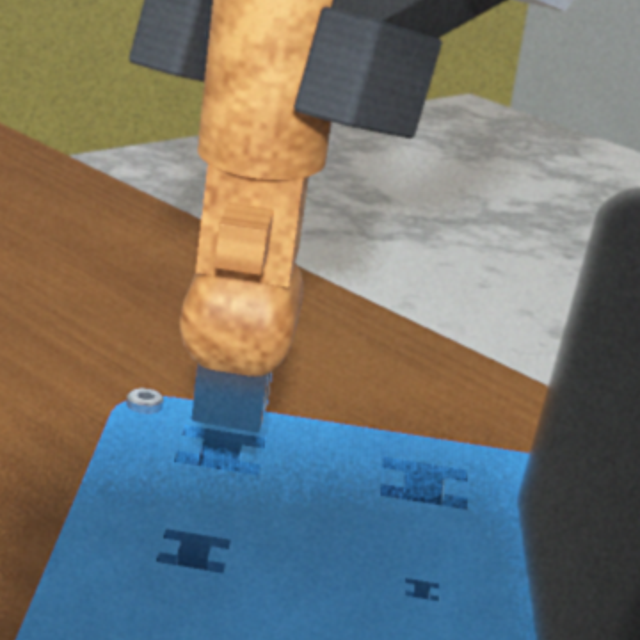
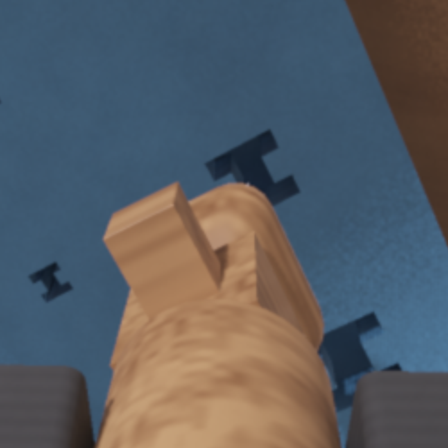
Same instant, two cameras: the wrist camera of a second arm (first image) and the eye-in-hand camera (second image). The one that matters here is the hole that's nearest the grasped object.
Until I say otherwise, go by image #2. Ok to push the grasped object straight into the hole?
Not yet. Shift the grasped object 3.8 mm right and 1.0 mm to the far side. Then guide it straight in.
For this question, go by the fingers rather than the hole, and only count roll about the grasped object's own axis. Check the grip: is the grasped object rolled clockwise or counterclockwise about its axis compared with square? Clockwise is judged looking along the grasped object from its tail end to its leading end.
Counterclockwise
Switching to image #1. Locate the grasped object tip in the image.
[229, 412]
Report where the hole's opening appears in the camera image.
[194, 550]
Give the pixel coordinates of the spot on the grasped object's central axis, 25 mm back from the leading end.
[248, 261]
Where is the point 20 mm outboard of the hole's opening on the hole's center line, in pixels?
[207, 438]
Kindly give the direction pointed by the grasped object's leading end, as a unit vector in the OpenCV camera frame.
[-0.08, 0.91, 0.40]
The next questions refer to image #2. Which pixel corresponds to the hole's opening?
[253, 178]
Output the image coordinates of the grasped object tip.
[227, 238]
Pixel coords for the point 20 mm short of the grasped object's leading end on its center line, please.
[225, 302]
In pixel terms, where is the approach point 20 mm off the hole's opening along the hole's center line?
[257, 225]
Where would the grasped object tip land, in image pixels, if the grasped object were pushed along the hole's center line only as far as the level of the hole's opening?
[226, 173]
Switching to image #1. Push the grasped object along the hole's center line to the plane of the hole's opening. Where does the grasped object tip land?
[211, 561]
